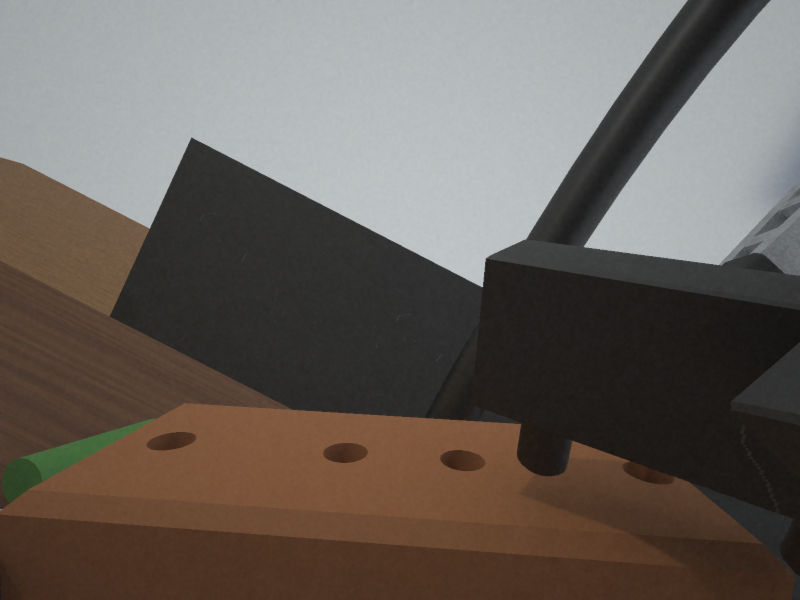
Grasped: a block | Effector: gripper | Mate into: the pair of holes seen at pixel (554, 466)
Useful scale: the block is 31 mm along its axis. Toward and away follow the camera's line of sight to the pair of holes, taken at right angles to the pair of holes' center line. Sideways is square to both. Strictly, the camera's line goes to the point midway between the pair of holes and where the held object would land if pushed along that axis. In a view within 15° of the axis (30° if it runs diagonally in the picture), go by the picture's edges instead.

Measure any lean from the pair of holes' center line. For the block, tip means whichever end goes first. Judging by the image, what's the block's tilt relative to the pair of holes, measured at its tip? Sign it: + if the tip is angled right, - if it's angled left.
-6°
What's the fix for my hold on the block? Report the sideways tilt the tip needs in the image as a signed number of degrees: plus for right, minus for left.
6°
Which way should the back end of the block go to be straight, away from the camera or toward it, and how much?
Away from the camera, 13 degrees.
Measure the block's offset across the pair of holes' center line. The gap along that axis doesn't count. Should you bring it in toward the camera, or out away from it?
Out away from it
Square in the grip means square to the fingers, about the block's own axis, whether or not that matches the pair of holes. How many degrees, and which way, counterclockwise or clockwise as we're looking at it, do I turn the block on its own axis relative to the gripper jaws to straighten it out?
23 degrees counterclockwise
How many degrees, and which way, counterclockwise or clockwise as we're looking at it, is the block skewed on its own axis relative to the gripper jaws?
23 degrees clockwise
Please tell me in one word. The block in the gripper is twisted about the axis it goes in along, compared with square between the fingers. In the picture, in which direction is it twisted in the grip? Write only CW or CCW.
CW
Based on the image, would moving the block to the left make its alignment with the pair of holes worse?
No
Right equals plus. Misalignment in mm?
14.7 mm
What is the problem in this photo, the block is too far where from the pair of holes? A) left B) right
B
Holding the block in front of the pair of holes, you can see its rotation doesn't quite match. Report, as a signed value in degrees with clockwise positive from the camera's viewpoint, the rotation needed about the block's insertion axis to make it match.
-29 degrees
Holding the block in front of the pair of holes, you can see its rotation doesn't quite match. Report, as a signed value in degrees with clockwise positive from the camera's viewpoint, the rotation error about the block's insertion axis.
+29 degrees
